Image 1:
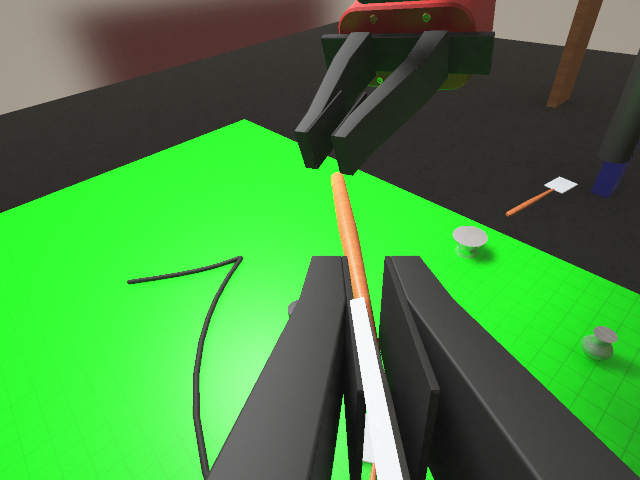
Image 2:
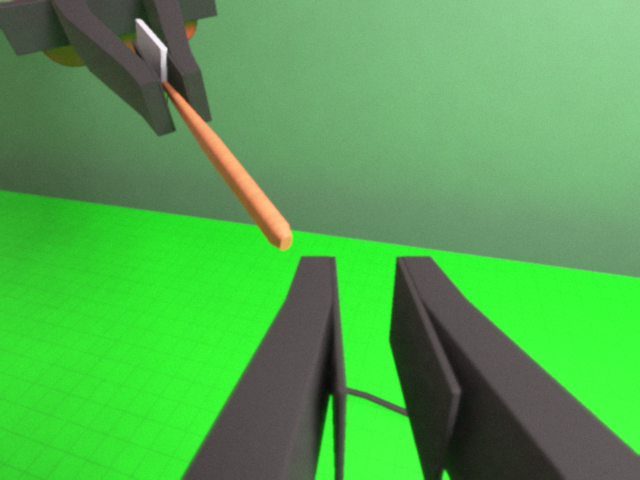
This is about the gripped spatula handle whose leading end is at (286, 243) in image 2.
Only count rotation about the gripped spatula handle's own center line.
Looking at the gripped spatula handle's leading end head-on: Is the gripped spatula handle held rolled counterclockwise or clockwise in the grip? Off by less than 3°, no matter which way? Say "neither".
Clockwise

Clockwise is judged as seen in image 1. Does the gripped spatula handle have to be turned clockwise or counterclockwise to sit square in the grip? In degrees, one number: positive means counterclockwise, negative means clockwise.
-15.7

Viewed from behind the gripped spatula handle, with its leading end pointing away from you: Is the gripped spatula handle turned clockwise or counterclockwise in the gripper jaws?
Counterclockwise
